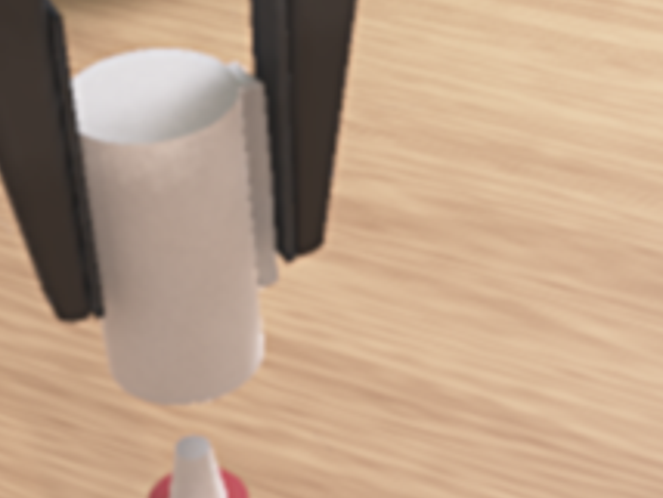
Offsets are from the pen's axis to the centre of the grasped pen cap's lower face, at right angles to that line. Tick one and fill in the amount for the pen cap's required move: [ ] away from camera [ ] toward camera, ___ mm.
Toward camera, 9 mm

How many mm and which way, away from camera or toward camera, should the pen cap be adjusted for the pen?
9 mm toward the camera.

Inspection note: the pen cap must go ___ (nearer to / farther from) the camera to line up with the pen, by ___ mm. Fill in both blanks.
Nearer to, 9 mm

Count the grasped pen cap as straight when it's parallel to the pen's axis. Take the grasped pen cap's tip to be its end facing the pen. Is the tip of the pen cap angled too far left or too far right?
Too far right

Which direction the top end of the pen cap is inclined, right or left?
It is inclined to the left.

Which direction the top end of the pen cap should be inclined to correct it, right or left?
It should be inclined to the right.
